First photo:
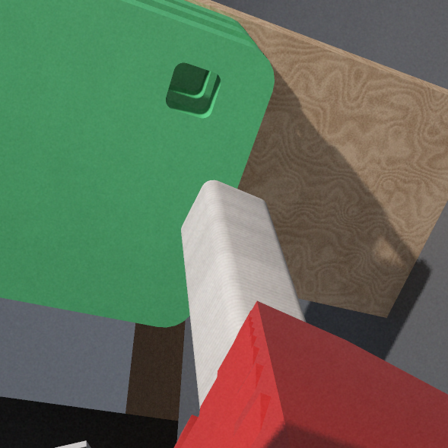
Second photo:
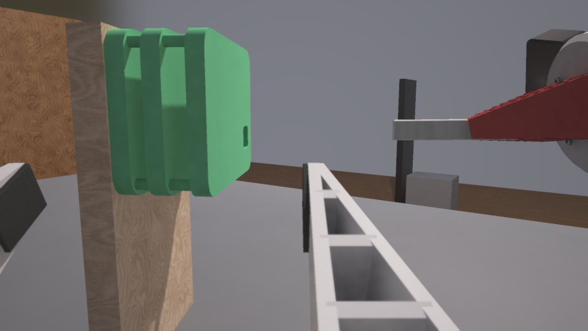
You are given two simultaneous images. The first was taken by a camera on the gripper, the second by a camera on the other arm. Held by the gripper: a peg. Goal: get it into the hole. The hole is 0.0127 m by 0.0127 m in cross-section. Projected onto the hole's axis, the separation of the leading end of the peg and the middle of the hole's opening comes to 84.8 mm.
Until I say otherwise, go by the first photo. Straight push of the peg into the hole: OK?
Not yet. Tilt the peg's tail end 2.4 deg to the right, pivoting on its tip. Roll it 7.0 deg anticlockwise, as seen from its tail end. Shift the peg 2 mm to the right and 5 mm away from the viewer. Then guide it straight in.
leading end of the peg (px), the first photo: (224, 219)
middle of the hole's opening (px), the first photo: (193, 91)
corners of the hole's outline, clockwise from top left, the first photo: (176, 59), (223, 75), (208, 120), (163, 106)
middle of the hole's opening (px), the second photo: (245, 137)
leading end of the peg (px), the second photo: (393, 130)
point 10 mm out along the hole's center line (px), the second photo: (262, 137)
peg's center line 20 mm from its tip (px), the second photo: (429, 130)
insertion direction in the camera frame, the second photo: [-1.00, -0.01, 0.09]
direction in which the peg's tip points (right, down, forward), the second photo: [-0.99, 0.00, 0.14]
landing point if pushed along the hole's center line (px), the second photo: (246, 129)
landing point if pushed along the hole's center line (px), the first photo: (180, 76)
